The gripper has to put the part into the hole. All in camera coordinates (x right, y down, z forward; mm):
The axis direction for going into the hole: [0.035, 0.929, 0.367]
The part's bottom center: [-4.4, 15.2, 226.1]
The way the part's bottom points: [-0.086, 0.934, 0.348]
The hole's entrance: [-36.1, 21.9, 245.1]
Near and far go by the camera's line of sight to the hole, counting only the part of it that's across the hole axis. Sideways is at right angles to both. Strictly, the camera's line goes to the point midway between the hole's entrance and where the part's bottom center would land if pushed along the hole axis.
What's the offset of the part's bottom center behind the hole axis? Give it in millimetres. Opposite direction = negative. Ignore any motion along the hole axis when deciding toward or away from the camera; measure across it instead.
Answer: -18.8
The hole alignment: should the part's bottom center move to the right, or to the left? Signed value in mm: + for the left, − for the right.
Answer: 30.3
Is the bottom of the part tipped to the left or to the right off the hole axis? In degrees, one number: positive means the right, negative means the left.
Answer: -7
